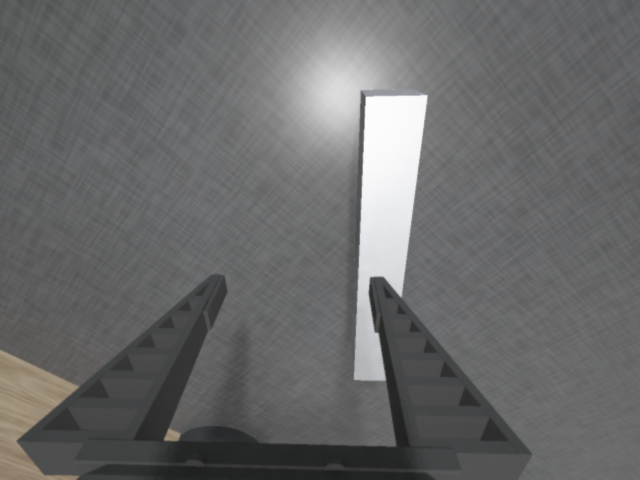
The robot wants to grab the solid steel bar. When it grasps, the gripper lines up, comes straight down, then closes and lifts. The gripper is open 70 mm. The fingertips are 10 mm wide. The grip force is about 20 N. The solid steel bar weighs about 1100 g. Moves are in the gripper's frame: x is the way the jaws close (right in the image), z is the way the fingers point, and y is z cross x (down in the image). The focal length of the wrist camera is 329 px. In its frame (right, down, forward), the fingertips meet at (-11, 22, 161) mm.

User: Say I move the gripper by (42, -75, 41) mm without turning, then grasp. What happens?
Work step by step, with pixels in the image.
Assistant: Open fingertips: (312, 107) and (459, 107)
Their height above the table: 14 mm
Way in: clear.
The fingers overlap it by 15 mm from their tips.
Width at the pads: 26 mm
Once gripped, the pads press on it head-on.
Weight: about 1100 g
Center of mass: (378, 259), 86 mm horizontally from the middle of where it's gripped
That's more twist than the pads can resist.
Answer: It swings in the fingers, since they grip too far from its center of mass.

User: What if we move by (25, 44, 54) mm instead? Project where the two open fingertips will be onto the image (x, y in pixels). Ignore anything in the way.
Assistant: (291, 287) and (392, 289)

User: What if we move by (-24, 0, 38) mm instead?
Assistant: (203, 243) and (321, 244)

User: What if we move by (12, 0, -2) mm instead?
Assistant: (248, 286) and (393, 288)

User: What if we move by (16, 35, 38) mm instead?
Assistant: (275, 289) and (384, 291)
